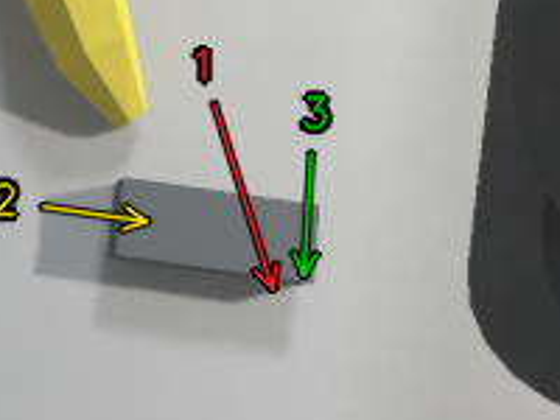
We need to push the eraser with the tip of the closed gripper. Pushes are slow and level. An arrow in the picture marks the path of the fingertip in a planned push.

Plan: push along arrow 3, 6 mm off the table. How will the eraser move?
It slides, and turns clockwise by about 40° (seen from above).
